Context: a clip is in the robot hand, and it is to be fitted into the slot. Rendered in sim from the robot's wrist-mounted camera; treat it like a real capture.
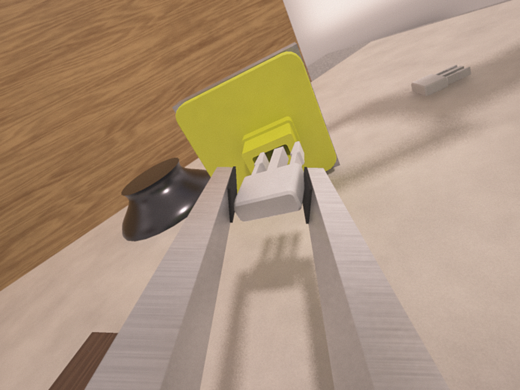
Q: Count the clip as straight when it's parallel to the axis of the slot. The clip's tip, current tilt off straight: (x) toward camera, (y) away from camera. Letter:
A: x
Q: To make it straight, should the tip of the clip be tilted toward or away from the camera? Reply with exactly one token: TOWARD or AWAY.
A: AWAY
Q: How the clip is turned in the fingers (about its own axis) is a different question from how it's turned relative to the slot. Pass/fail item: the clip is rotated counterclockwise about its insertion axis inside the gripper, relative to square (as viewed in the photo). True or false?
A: True
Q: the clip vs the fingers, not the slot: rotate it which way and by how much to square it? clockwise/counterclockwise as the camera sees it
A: clockwise, 25°
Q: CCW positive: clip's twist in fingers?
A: +25°
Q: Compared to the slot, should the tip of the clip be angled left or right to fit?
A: Left.
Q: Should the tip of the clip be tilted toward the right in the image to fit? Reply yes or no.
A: no
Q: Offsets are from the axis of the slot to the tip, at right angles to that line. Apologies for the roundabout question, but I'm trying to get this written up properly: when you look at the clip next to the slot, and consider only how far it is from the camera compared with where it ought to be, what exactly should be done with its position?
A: Move it farther from the camera
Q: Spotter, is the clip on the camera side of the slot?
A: Yes
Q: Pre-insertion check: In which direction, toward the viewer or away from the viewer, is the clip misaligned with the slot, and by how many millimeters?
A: Toward the viewer, 20 mm
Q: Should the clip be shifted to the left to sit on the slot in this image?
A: Yes
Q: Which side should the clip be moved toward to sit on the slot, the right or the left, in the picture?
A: left
